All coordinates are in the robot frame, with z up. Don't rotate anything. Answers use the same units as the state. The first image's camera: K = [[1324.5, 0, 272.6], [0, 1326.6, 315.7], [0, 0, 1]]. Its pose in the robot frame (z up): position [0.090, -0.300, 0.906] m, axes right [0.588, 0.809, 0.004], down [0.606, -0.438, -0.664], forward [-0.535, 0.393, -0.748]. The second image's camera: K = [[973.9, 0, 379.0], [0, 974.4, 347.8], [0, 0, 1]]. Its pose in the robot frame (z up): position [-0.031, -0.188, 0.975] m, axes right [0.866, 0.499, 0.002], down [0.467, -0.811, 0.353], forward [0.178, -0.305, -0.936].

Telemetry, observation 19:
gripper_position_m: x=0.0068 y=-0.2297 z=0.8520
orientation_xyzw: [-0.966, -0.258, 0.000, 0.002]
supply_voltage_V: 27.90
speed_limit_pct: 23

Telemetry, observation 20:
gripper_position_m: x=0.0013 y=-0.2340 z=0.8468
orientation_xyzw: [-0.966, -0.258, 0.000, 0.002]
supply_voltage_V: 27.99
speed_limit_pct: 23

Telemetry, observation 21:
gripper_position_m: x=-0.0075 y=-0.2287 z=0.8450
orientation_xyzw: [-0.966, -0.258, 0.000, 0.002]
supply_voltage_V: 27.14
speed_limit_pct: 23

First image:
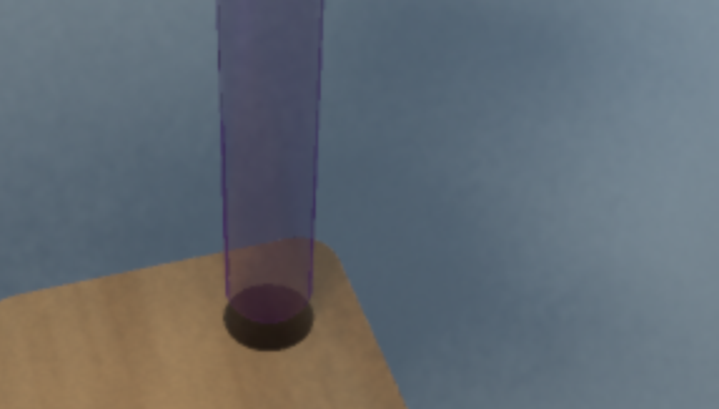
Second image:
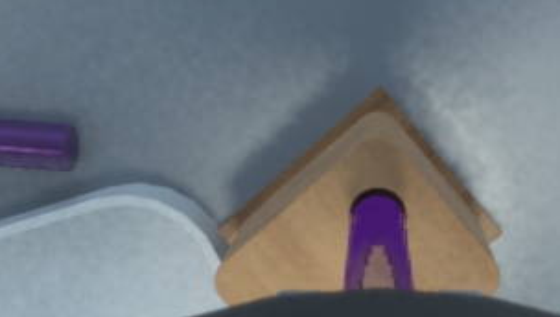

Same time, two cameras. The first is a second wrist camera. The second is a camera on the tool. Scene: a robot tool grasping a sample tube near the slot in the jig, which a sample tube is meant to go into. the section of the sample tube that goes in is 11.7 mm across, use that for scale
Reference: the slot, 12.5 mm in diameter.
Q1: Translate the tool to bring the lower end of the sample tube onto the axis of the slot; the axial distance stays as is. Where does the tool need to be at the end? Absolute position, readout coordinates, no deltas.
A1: x=-0.0075 y=-0.2286 z=0.8450

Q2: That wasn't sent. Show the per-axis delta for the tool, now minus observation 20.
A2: x=-0.0088 y=0.0053 z=-0.0018

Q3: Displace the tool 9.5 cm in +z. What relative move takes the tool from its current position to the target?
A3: x=0.0000 y=0.0000 z=0.0950

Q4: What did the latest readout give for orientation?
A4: [-0.966, -0.258, 0.000, 0.002]
